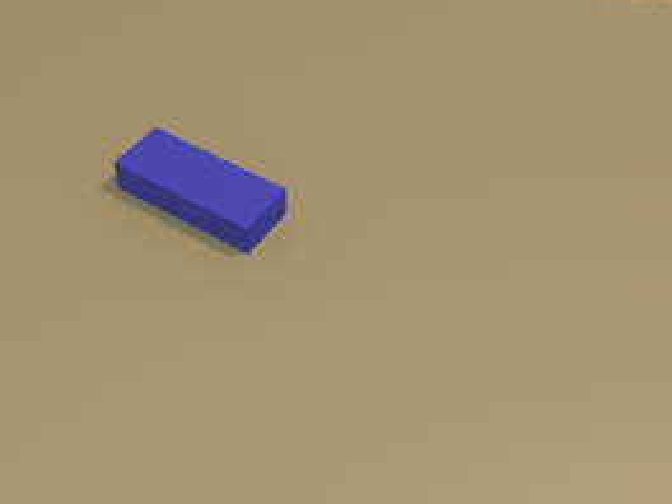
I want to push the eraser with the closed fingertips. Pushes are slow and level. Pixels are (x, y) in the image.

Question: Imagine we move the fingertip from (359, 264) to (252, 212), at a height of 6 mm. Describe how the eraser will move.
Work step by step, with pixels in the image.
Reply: In the image, it goes mostly left.
The center of mass is at (199, 188).
The push's line passes through the center of mass.
Pushing left, through the center of mass, slides it with almost no turn.
Answer: It slides along with almost no turn.
